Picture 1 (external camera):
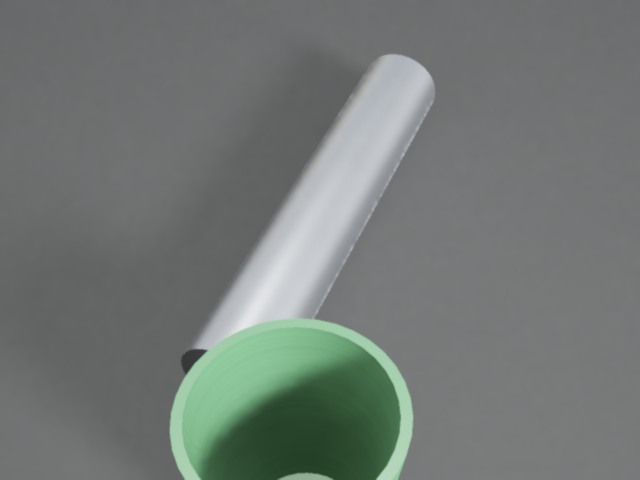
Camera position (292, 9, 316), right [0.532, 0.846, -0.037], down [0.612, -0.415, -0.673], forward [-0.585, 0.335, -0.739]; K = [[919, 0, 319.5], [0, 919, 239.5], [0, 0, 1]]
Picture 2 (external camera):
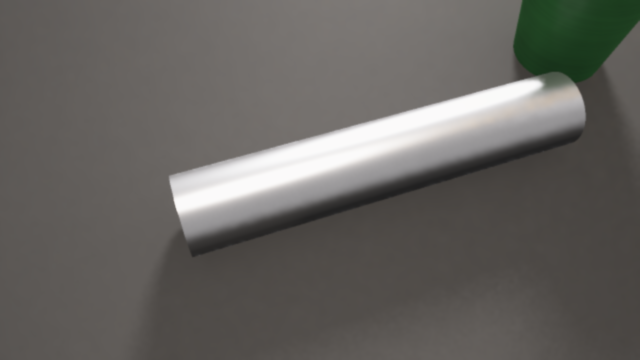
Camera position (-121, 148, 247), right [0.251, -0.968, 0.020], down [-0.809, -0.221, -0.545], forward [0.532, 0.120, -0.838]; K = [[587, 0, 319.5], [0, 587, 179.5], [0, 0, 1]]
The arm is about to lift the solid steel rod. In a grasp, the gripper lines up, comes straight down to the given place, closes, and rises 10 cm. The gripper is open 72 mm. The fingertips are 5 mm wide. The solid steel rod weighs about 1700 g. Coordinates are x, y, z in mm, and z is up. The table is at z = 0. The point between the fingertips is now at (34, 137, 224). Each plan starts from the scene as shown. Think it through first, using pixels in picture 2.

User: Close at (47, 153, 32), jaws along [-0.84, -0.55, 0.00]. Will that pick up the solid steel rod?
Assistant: Open fingertips: (365, 80) and (425, 200)
Their height above the table: 32 mm
Way in: clear.
The fingers overlap it by 5 mm from their tips.
They meet a corner or a slope.
That's too steep for friction to hold.
Answer: No

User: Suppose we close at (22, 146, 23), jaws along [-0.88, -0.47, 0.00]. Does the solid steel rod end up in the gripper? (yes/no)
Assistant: Open fingertips: (372, 132) and (421, 265)
Their height above the table: 23 mm
Way in: a finger hits the solid steel rod at (378, 120).
Answer: no
